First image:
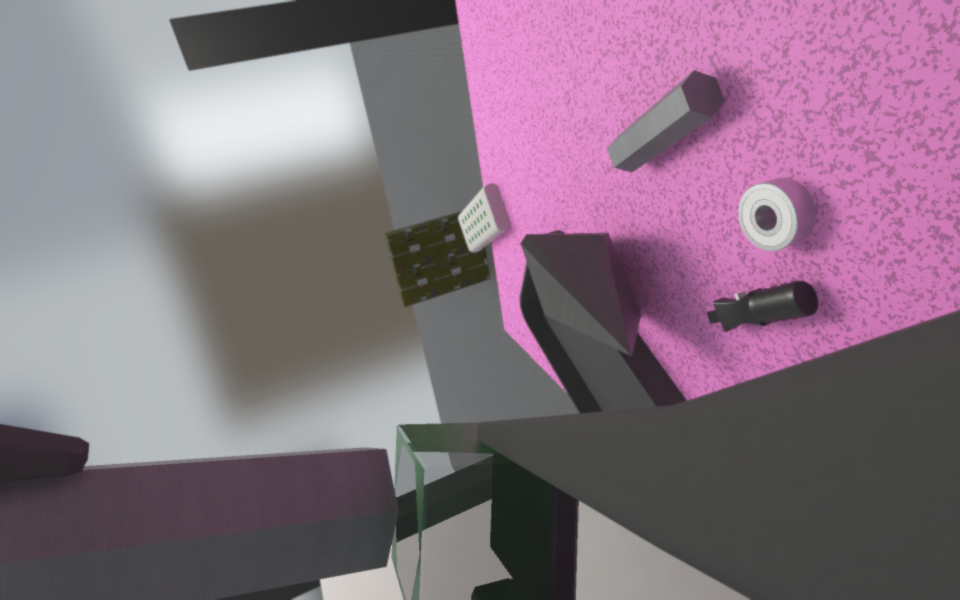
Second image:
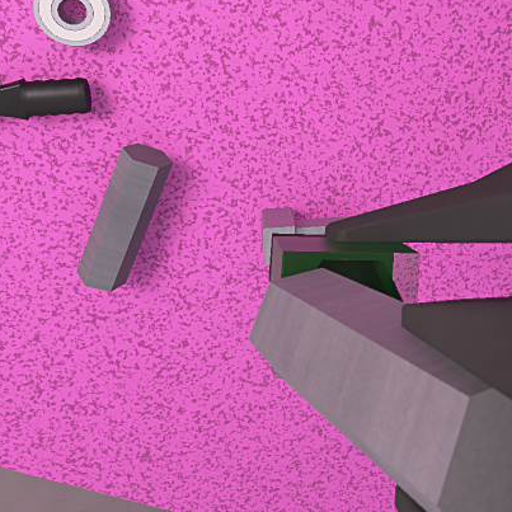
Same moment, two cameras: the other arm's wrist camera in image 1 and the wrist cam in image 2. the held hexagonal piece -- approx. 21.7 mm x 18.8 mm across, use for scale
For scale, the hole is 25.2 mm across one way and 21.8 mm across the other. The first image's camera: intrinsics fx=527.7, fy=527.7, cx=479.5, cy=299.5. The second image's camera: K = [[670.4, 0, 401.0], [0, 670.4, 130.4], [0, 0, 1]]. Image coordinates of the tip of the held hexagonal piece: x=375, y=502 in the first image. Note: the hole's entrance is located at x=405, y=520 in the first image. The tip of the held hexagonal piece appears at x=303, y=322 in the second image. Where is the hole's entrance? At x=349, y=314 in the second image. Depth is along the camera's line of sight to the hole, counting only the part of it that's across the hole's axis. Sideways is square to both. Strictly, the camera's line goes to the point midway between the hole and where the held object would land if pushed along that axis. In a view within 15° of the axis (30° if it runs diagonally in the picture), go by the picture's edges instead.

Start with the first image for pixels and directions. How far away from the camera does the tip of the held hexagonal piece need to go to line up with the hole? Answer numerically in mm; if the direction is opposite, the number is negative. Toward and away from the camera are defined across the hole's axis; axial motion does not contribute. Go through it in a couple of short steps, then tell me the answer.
The first image: tip at x=375, y=502, hole at x=405, y=520
The second image: tip at x=303, y=322, hole at x=349, y=314
Let g be the gap along the axis, d the offset away from the first image's camera, and s the offset downward in the first image
s ≈ -3.1 mm
In the first image it looks 5.2 mm out along the axis: 0.99 g + 0.16 d = 5.2
In the second image it looks -7.8 mm across the axis (right is positive): -0.94 d - 0.33 s = -7.8
Solving: g = 3.7 mm, d = 9.4 mm
Final answer: -9.4

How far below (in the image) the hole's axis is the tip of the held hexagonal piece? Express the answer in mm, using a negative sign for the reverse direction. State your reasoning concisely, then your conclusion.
Tip at x=375, y=502, hole at x=405, y=520
Gap along the axis ≈ 3.8 mm
Pushed straight in, it lands at x=396, y=501
Its miss has a component of 19.3 px up in the image
Scale that way ≈ 6.3 px/mm
Offset = 19.3 / 6.3 = 3.1 mm
Final answer: -3.1

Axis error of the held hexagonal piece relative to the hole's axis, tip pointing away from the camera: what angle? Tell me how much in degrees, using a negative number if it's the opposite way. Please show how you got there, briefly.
If it were straight, the held hexagonal piece would be seen about 84° from end-on
It's seen about 71° from end-on
Its back end leans 84 - 71 = 13° towards the camera, so its tip points away from the camera
Final answer: 13

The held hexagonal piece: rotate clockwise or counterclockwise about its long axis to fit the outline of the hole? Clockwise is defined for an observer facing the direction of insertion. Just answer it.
clockwise

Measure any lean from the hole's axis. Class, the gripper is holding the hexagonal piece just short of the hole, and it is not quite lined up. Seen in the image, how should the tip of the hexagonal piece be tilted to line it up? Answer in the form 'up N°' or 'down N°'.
down 3°

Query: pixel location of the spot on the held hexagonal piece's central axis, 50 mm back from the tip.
x=5, y=548

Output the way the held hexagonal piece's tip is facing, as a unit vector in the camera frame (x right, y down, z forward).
[0.86, 0.08, 0.50]

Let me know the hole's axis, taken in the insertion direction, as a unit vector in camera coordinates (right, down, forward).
[0.96, 0.04, 0.29]

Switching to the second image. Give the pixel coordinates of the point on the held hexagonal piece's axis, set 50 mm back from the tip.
x=449, y=418

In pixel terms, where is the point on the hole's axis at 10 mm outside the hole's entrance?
x=360, y=329

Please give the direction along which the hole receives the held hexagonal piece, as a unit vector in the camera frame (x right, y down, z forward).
[-0.28, -0.01, 0.96]

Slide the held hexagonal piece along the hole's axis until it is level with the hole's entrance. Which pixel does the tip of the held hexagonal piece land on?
x=300, y=317
